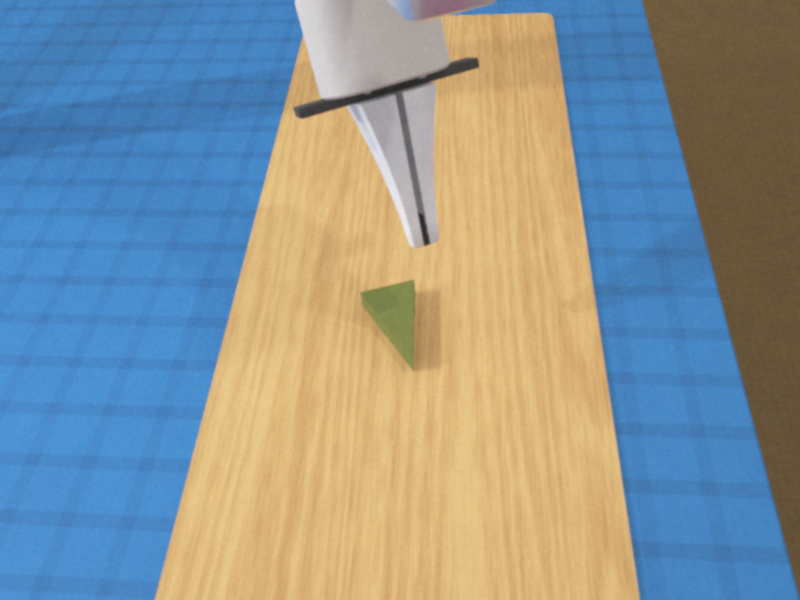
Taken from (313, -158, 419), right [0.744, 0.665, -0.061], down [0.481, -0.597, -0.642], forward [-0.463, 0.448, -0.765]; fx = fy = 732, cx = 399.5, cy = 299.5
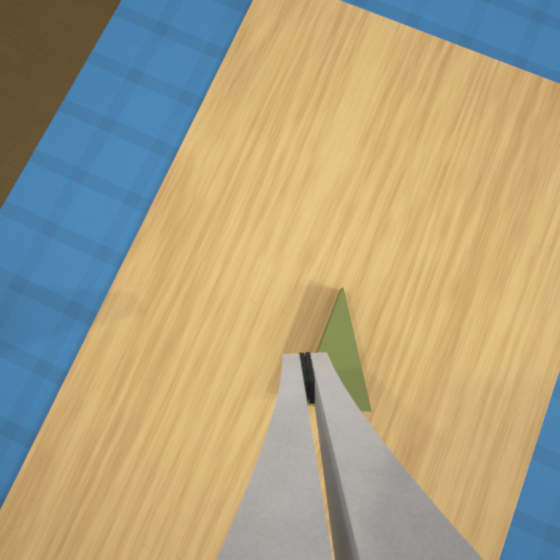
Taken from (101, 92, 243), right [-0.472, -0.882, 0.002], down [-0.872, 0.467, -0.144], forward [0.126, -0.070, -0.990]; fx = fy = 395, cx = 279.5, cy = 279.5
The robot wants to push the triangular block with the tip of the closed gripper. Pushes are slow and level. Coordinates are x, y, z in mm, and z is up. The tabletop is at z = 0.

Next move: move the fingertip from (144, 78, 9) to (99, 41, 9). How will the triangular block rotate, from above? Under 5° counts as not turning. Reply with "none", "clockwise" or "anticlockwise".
clockwise
